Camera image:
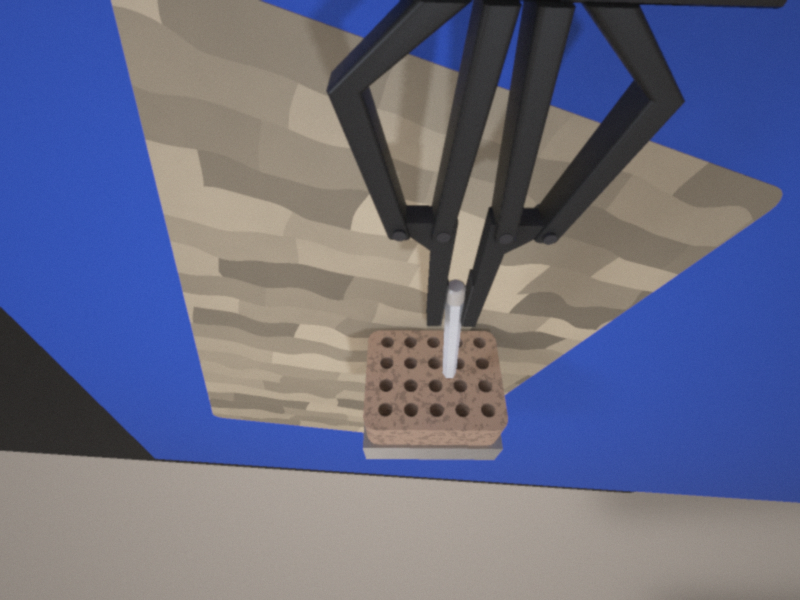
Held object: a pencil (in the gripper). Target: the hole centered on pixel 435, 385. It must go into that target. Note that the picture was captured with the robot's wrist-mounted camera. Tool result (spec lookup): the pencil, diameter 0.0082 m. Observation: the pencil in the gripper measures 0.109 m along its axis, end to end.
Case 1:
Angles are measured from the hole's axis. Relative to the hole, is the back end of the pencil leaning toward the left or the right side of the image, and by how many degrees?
Toward the left side, 3 degrees

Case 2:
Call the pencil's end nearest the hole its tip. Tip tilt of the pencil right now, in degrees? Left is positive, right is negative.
-3°

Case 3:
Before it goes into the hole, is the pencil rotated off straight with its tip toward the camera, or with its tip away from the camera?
It's rotated with its tip away from the camera.

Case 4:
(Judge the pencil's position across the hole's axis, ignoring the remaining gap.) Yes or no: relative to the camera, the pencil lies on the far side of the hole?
Yes

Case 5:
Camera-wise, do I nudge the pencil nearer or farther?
nearer

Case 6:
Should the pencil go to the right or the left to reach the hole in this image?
The left

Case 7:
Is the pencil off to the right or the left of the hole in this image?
The right

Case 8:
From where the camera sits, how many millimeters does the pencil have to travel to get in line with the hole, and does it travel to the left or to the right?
7.7 mm, to the left
